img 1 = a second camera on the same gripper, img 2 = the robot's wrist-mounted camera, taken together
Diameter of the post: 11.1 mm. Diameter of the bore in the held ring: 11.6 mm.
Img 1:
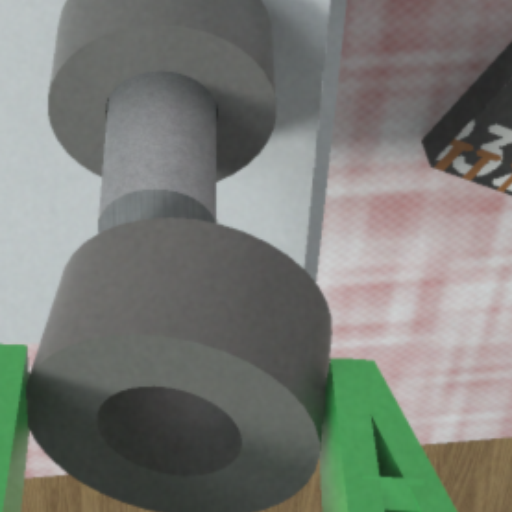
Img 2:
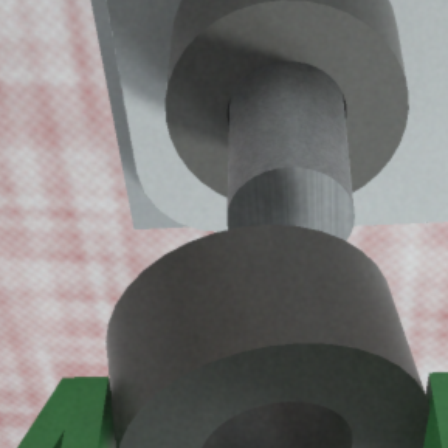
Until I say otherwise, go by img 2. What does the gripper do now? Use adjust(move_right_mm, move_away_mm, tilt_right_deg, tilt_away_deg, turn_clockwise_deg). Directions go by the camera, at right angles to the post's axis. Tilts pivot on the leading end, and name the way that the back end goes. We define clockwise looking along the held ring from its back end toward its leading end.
adjust(3.5, -2.5, -9, -2, 0)
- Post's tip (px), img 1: [157, 229]
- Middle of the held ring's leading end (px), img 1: [194, 312]
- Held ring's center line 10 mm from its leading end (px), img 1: [173, 409]
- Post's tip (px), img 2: [290, 219]
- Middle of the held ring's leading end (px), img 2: [251, 333]
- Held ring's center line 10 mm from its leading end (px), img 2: [271, 428]
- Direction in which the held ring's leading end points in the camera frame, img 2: [-0.17, -0.76, 0.63]
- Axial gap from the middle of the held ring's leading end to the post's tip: 11.4 mm
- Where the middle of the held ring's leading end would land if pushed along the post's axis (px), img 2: [251, 242]
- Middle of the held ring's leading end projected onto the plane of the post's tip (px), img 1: [195, 213]
